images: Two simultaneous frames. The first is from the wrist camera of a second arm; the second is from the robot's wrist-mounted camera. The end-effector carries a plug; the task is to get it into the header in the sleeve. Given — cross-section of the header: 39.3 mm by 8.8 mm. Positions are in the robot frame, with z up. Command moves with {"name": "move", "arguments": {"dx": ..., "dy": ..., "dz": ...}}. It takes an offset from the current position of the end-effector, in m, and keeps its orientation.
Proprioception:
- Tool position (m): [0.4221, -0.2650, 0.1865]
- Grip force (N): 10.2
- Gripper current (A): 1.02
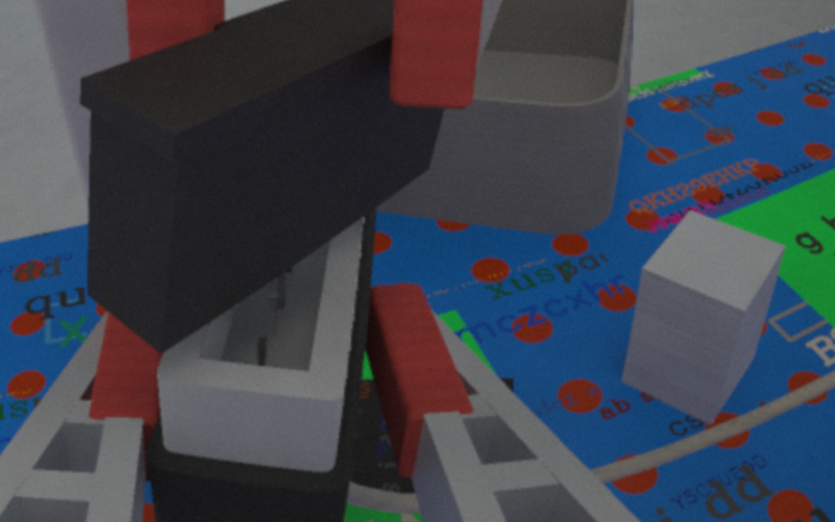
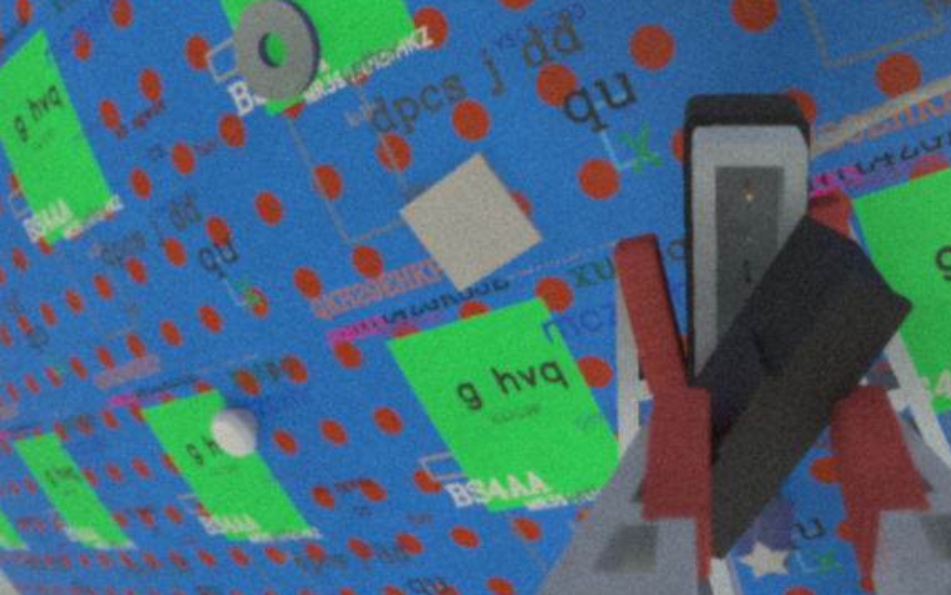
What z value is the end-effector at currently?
0.1865
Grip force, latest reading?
10.2 N
